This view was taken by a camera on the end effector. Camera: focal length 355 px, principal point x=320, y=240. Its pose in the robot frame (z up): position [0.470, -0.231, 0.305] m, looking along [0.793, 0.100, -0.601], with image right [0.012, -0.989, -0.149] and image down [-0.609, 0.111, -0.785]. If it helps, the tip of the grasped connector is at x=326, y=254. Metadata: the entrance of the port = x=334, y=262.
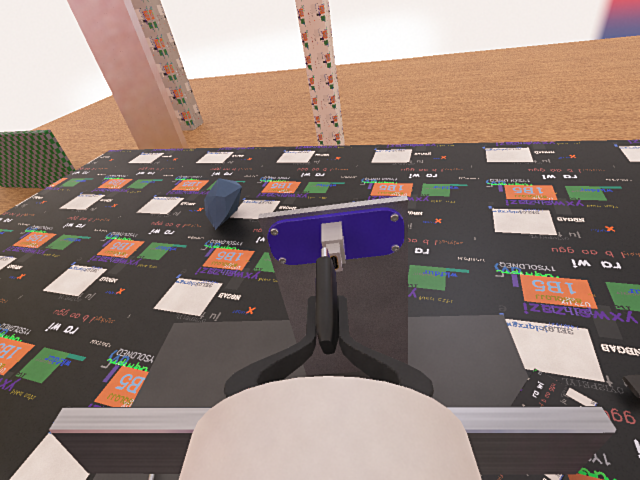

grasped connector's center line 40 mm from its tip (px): x=327, y=341
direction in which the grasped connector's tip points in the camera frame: [0.01, -0.65, 0.76]
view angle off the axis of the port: 41°
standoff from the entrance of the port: 28 mm
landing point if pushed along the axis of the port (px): x=325, y=215
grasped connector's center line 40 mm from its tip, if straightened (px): x=327, y=336

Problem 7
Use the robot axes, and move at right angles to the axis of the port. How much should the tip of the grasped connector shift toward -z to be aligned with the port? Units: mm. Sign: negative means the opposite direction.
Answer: +29

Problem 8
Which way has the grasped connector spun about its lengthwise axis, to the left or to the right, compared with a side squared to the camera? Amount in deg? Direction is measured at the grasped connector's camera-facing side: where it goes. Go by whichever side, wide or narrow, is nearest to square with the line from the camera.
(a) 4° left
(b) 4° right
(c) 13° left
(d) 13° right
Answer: c

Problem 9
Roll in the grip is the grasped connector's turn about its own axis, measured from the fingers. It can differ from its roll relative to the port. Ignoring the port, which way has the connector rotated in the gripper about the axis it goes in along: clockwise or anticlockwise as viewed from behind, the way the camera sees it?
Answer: anticlockwise

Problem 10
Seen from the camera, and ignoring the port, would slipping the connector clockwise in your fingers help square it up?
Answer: Yes

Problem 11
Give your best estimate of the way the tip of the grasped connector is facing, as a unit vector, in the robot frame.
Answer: [1.00, 0.00, 0.06]

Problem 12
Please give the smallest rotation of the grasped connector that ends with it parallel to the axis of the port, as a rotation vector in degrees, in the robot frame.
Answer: [0, 3, 0]

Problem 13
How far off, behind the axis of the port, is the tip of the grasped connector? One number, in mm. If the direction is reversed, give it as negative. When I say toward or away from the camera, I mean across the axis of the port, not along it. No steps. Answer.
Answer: -29

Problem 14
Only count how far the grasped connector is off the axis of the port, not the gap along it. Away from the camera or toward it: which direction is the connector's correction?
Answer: Away from the camera.

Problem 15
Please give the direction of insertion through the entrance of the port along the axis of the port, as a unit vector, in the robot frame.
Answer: [1.00, 0.00, 0.00]

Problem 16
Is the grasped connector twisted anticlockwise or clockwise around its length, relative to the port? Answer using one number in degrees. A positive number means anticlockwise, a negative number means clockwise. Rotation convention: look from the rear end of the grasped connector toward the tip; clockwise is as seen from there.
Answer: +6

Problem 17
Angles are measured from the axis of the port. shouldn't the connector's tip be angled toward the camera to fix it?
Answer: no

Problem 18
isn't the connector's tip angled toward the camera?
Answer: yes
